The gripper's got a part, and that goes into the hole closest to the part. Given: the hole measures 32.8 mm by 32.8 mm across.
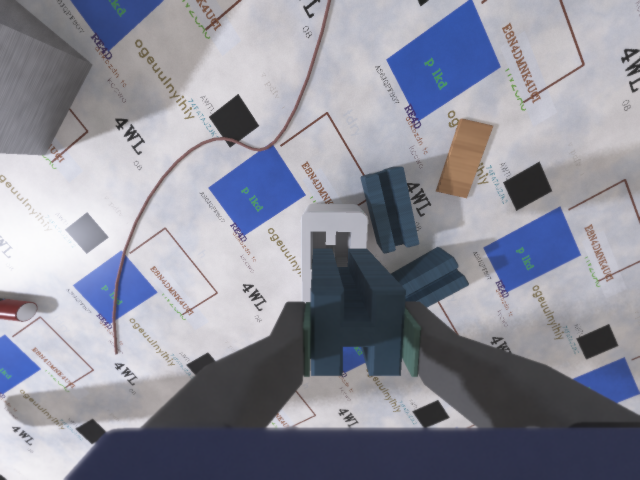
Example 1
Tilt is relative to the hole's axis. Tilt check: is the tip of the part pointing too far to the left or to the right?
left
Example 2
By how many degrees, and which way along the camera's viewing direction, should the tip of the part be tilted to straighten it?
5° toward the camera
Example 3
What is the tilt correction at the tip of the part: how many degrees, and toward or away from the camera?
5° toward the camera
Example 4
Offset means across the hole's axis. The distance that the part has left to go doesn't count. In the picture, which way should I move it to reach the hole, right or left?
left
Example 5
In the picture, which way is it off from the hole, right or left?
right
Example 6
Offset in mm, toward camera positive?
4.0 mm
